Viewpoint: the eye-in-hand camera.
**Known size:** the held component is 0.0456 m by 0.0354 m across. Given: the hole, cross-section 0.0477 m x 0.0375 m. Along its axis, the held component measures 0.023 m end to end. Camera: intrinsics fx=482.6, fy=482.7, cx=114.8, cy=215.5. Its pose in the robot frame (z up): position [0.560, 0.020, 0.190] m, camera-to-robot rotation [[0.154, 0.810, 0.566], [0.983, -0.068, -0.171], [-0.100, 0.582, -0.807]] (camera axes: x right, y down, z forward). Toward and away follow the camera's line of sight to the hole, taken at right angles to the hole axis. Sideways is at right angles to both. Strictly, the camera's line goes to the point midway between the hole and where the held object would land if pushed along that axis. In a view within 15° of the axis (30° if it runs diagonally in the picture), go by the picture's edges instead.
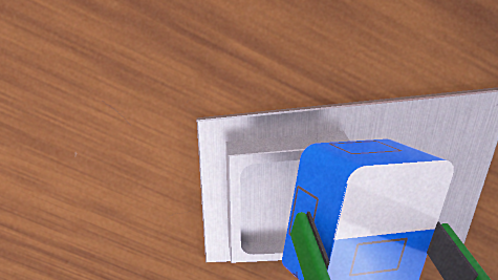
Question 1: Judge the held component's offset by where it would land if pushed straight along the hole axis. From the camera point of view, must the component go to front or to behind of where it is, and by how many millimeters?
To behind, 18.7 mm
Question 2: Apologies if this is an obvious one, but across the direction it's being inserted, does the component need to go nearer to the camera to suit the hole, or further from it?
further
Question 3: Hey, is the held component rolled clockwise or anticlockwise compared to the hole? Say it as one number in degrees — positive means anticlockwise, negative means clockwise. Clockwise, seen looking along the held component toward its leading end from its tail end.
-10
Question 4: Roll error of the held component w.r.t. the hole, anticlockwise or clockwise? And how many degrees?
10° clockwise
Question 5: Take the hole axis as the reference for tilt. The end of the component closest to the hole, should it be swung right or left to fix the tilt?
It should be swung right.
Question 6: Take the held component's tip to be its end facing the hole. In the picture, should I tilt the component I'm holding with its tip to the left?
No
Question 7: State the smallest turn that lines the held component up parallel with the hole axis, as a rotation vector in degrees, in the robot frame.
[20, 8, 0]
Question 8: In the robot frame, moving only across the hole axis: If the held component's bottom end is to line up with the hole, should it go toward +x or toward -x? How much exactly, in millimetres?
23.5 mm +x
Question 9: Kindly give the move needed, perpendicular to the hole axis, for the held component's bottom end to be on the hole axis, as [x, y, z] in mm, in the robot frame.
[23.5, -9.9, 0.0]
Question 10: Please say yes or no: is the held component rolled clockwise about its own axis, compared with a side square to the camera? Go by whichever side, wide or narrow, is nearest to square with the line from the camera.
No
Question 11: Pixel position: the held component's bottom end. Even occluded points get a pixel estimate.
(337, 206)
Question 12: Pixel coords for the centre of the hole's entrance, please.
(285, 210)
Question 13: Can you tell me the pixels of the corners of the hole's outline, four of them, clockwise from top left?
(240, 164), (338, 156), (327, 250), (240, 255)
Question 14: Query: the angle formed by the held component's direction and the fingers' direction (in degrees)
22
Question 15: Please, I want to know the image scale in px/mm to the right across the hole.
2.5
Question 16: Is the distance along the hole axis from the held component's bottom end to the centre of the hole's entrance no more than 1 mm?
No
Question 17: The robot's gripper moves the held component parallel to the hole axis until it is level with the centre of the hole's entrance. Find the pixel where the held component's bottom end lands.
(314, 159)
